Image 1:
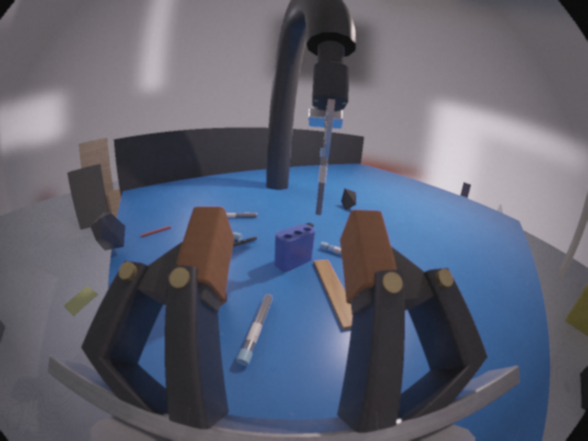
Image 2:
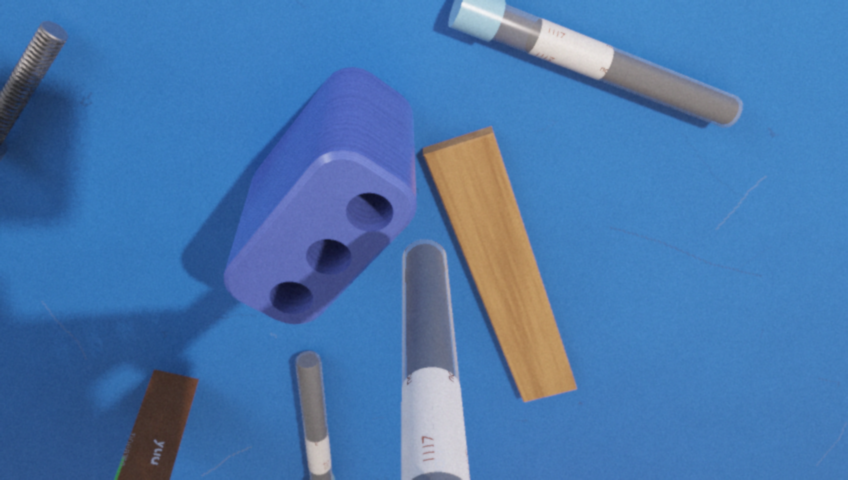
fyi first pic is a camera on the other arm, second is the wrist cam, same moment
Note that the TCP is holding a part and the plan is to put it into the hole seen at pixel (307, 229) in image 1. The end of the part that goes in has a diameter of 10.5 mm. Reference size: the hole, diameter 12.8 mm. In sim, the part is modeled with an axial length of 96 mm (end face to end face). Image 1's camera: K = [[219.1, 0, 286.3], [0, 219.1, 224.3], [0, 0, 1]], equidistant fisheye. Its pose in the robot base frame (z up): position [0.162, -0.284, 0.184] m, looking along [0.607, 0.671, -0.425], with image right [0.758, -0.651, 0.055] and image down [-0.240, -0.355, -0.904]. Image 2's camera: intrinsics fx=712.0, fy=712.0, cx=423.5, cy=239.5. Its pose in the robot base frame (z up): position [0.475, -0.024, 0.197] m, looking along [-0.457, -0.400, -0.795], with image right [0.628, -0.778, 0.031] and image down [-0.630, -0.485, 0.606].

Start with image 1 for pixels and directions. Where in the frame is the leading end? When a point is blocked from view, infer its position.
[318, 214]

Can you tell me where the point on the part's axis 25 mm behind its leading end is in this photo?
[320, 197]

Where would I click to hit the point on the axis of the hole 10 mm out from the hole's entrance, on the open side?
[307, 223]

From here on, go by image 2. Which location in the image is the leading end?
[424, 256]

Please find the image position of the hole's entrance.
[369, 212]

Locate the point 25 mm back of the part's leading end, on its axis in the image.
[427, 317]

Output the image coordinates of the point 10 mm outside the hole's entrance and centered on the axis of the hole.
[368, 234]

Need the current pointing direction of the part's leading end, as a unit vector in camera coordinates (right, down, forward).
[-0.02, -0.49, 0.87]

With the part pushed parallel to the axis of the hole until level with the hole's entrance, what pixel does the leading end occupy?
[421, 199]

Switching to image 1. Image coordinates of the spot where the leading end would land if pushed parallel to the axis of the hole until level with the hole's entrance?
[316, 229]

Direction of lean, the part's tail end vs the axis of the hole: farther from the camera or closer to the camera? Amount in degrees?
8° farther

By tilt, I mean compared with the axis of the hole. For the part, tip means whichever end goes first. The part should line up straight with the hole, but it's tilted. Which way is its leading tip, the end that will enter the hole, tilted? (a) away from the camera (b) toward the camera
b

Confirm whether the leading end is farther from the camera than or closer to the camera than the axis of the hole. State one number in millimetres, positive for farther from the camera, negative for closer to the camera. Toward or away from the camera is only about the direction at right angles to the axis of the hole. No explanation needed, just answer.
+3

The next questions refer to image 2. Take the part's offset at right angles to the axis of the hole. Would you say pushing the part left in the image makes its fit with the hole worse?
No

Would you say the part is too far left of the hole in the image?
No

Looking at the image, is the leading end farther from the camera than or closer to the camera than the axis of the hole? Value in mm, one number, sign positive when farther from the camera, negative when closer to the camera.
-4

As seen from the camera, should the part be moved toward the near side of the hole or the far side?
far
